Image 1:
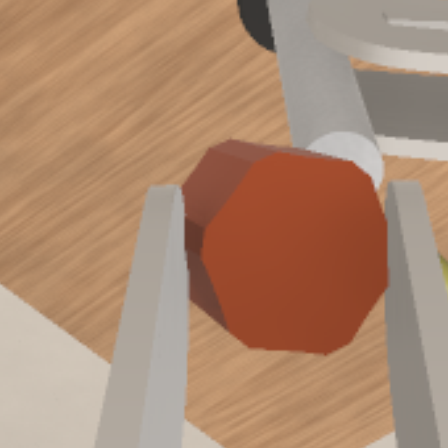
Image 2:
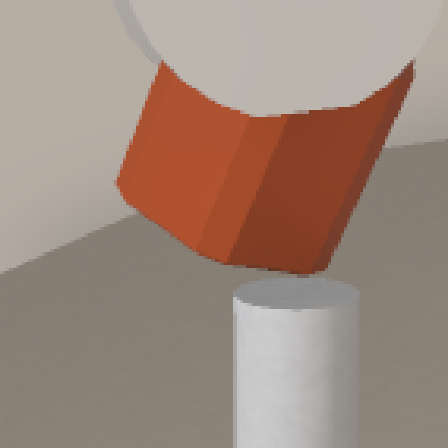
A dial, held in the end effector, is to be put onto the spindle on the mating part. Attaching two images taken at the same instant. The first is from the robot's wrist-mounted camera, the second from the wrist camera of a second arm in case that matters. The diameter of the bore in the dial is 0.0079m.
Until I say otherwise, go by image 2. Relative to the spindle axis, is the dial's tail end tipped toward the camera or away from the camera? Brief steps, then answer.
If it were straight, the dial would be seen about 78° from end-on
It's seen about 67° from end-on
Its tail end leans 78 - 67 = 11° toward the camera, so its leading end points away from the camera
Final answer: toward
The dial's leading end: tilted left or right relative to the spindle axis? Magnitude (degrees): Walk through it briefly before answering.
Leading end at [225, 213]
10 mm back along its center line: [282, 77]
If it were straight, that would be at [223, 60]
The difference has a component of 58.7 px right
At about 15.85 px/mm, that's 58.7 / 15.85 = 3.7 mm
Its tail end leans asin(3.7 / 10) = 22° that way, so its leading end points left
Final answer: left, 22°
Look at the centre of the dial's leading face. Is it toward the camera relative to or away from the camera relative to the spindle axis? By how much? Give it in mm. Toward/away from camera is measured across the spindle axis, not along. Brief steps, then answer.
Image 2: leading end at [225, 213], spindle at [296, 292]
Image 1: leading end at [250, 227], spindle at [340, 171]
Let g be the gap along the axis, d the offset away from image 2's camera, and s the offset to the right in image 2
s ≈ -4.4 mm
In image 2 it looks 5.2 mm out along the axis: 0.96 g + 0.27 d + 0.01 s = 5.2
In image 1 it looks -8.7 mm across the axis (right is positive): -0.93 d + 0.36 s = -8.7
Solving: g = 3.3 mm, d = 7.7 mm
Final answer: away, 7.7 mm
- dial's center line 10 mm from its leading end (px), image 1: [285, 244]
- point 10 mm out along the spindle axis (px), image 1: [355, 227]
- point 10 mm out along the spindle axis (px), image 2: [296, 130]
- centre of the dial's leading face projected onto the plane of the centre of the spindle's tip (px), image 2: [226, 262]
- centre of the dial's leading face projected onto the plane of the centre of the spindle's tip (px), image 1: [248, 208]
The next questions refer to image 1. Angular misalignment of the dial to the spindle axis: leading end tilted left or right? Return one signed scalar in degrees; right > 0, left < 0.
-17
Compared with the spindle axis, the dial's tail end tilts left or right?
right
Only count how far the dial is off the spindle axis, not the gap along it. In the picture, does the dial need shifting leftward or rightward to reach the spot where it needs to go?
It needs shifting rightward.
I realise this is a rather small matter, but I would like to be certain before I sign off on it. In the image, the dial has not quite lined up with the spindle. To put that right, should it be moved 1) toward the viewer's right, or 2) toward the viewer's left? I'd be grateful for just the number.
1
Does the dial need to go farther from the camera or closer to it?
Closer to the camera, by 2.1 mm.
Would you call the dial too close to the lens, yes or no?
No
